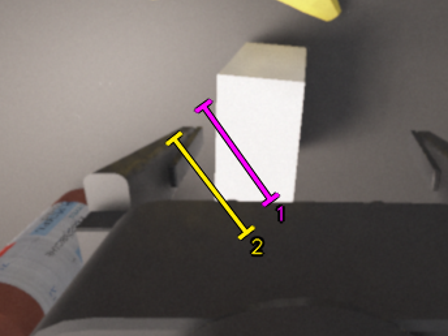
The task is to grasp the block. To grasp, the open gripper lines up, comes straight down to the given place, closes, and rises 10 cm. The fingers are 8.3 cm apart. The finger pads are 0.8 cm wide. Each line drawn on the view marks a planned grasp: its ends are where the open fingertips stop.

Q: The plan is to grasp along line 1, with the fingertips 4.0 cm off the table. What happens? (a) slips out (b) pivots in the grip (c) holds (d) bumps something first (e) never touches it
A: a
